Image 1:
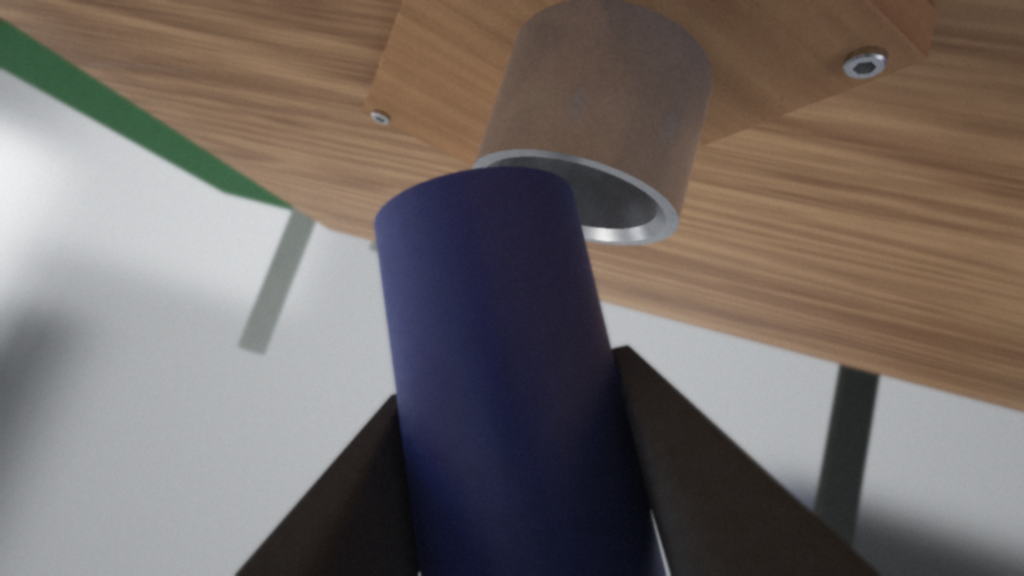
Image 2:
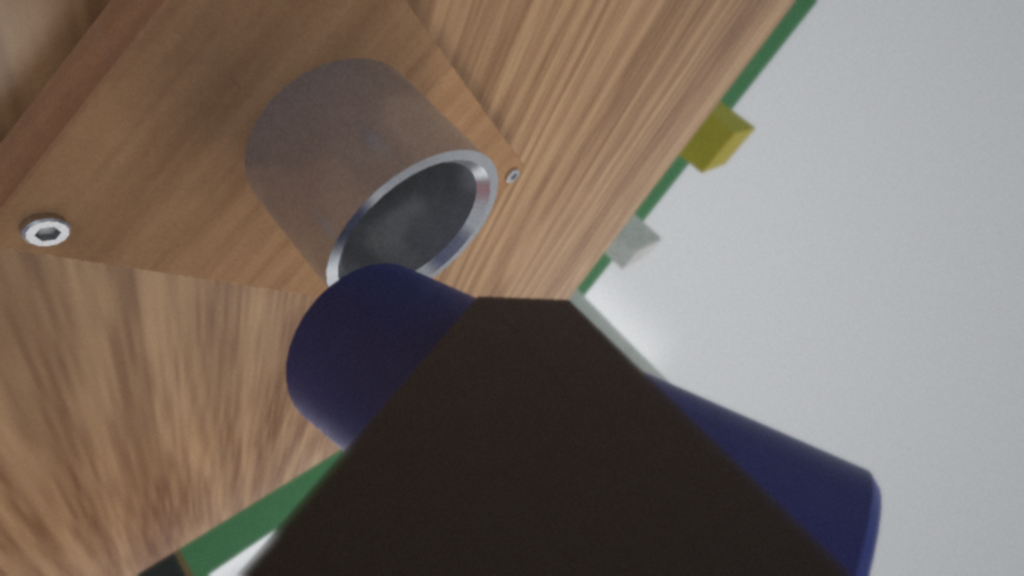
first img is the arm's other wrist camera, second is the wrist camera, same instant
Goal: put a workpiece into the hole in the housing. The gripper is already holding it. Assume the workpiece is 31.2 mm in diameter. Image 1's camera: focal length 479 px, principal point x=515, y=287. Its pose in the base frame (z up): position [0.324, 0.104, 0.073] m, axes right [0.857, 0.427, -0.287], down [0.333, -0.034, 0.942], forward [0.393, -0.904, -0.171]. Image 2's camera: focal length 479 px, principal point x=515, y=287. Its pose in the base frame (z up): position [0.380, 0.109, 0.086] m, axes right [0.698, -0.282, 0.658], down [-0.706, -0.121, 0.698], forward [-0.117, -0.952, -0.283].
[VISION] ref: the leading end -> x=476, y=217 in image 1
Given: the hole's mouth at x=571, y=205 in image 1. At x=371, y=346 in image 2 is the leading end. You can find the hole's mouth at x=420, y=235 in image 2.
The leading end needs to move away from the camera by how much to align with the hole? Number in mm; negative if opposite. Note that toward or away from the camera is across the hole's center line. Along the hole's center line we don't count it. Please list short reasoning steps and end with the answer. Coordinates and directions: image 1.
Image 1: leading end at x=476, y=217, hole at x=571, y=205
Image 2: leading end at x=371, y=346, hole at x=420, y=235
Let g be the gap along the axis, d the offset away from image 1's camera, and s the offset to the right in image 1
s ≈ -15.0 mm
In image 1 it looks 5.8 mm out along the axis: 0.93 g + 0.36 d + 0.03 s = 5.8
In image 2 it looks -19.9 mm across the axis (right is positive): 0.55 d + 0.83 s = -19.9
Solving: g = 12.0 mm, d = -13.5 mm
=> +13.5
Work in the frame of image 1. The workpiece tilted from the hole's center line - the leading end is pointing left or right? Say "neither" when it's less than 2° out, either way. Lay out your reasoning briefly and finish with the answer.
Leading end at x=476, y=217
50 mm back along its center line: x=541, y=563
If it were straight, that would be at x=368, y=546
The difference has a component of 168.6 px right
At about 7.34 px/mm, that's 168.6 / 7.34 = 23.0 mm
Its back end leans asin(23.0 / 50) = 27° that way, so its leading end points left
=> Left
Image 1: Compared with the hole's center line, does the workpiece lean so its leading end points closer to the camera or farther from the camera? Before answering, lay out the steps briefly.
If it were straight, the workpiece would be seen about 74° from end-on
It's seen about 67° from end-on
Its back end leans 74 - 67 = 7° closer to the camera, so its leading end points farther from the camera
=> Farther
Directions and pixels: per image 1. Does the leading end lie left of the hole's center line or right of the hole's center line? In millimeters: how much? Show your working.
Leading end at x=476, y=217, hole at x=571, y=205
Gap along the axis ≈ 11.9 mm
Pushed straight in, it lands at x=498, y=150
Its miss has a component of 85.3 px left
Scale that way ≈ 5.69 px/mm
Offset = 85.3 / 5.69 = 15.0 mm
=> 15.0 mm left
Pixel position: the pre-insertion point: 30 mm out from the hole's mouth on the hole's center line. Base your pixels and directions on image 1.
x=526, y=357
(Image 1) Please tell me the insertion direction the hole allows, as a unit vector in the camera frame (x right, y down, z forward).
[0.29, -0.94, 0.17]
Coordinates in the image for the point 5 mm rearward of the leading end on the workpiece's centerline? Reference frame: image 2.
x=388, y=357
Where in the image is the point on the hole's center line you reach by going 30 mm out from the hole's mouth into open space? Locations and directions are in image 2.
x=522, y=347
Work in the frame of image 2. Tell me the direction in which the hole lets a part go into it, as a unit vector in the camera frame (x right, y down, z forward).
[-0.66, -0.70, 0.28]
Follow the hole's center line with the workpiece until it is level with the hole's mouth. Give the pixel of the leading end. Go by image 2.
x=334, y=300
